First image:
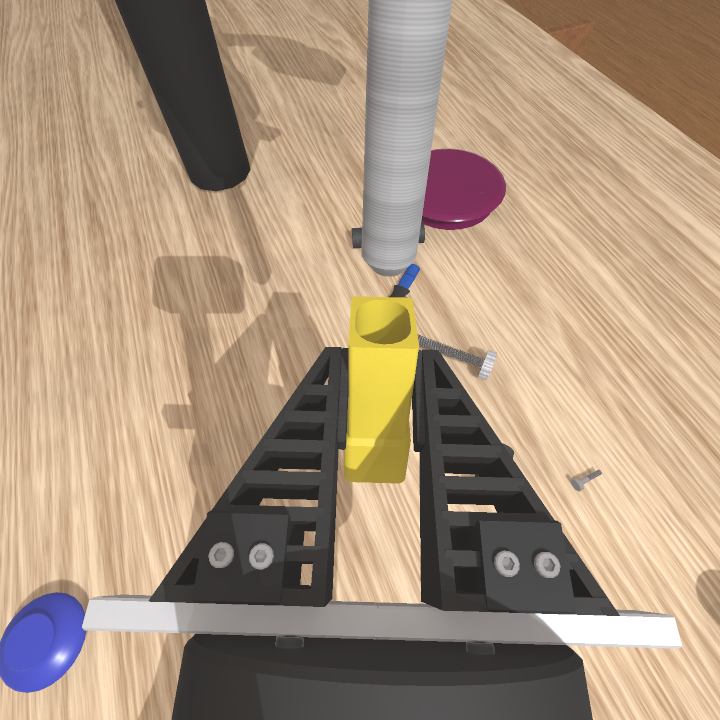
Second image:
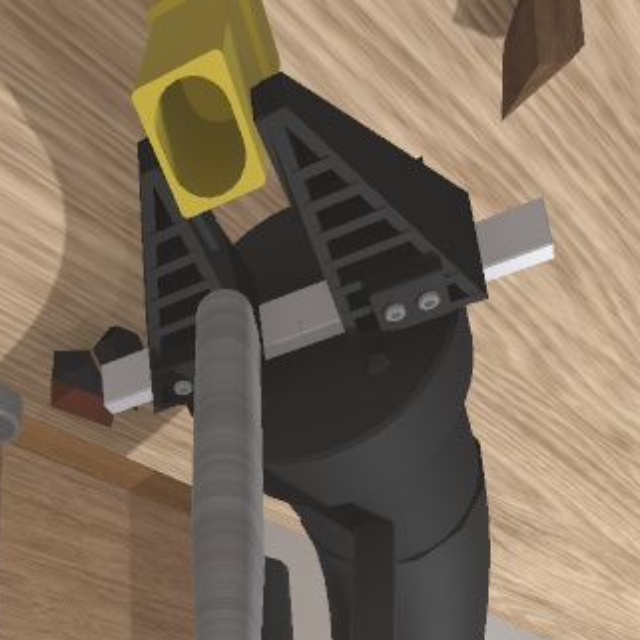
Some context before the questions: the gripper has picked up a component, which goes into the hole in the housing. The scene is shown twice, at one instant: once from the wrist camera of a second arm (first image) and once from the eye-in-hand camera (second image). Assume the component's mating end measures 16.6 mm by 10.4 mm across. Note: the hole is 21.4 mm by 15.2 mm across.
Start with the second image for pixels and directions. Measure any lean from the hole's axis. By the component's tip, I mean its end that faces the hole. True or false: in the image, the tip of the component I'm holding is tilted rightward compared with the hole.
False
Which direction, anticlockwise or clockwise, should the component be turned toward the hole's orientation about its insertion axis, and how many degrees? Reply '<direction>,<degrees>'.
anticlockwise,8.4
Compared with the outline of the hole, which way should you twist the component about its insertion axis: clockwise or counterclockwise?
Twist it counterclockwise.
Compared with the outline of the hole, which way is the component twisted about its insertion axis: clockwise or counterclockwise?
It's twisted clockwise.
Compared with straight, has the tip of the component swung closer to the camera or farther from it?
closer
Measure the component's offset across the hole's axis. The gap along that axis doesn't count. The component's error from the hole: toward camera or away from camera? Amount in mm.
Away from camera, 17.2 mm.
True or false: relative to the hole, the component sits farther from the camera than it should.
True
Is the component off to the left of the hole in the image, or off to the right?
It's off to the right.
